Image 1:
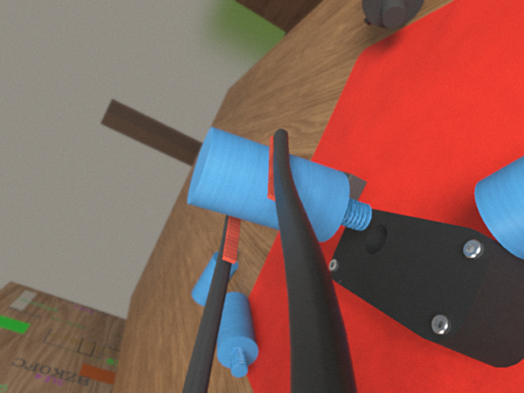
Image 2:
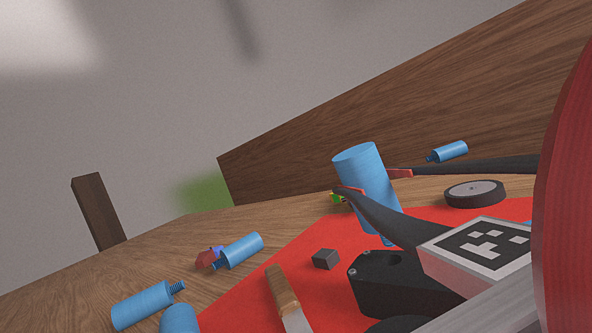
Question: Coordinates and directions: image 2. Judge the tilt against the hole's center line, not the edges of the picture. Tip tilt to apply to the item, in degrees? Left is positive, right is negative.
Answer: +4°
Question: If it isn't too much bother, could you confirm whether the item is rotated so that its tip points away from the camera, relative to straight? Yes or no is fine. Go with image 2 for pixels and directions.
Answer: Yes
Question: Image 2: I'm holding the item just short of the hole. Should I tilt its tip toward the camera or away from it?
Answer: Toward the camera.
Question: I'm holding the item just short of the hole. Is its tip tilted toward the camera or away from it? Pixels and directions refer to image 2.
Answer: Away from the camera.
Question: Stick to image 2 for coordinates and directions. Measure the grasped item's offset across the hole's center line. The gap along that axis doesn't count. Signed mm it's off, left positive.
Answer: -3.2 mm
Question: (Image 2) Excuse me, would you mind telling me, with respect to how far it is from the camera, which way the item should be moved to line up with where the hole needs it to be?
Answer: Nearer the camera
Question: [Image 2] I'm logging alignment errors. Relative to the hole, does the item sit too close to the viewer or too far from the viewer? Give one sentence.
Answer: It sits too far from the viewer.
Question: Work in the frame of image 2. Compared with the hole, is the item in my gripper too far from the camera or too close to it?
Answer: It's too far from the camera.
